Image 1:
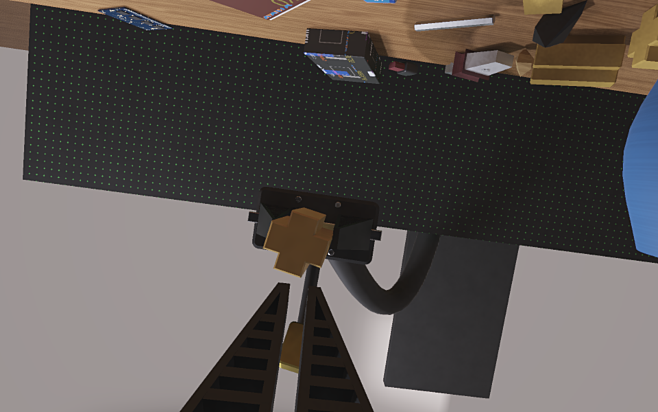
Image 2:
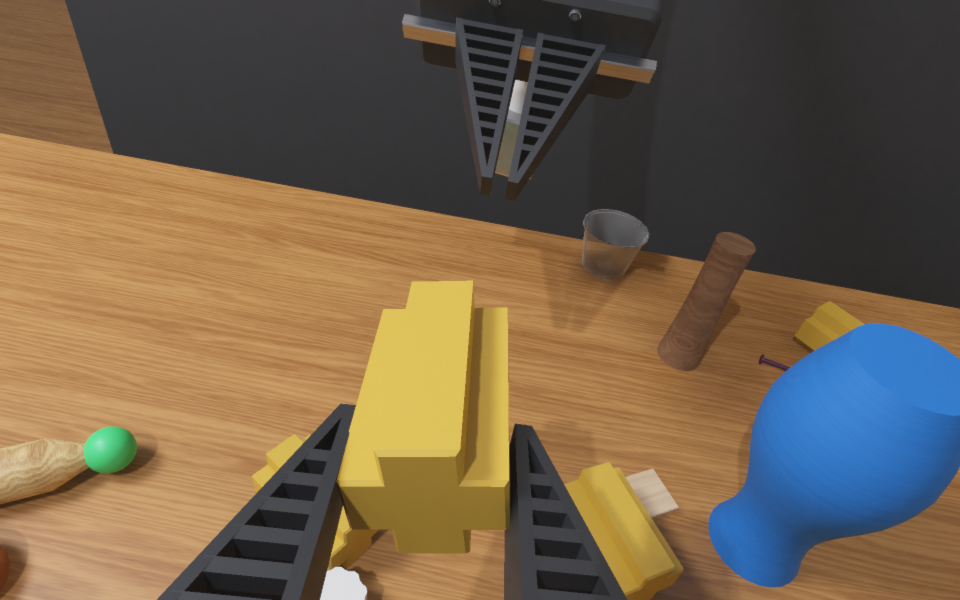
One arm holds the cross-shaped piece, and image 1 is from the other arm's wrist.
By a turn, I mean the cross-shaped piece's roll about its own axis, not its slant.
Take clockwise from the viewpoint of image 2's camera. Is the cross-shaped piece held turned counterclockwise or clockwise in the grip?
counterclockwise

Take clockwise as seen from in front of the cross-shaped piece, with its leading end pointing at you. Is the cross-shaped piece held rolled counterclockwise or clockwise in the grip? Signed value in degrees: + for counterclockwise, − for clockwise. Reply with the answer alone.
-10
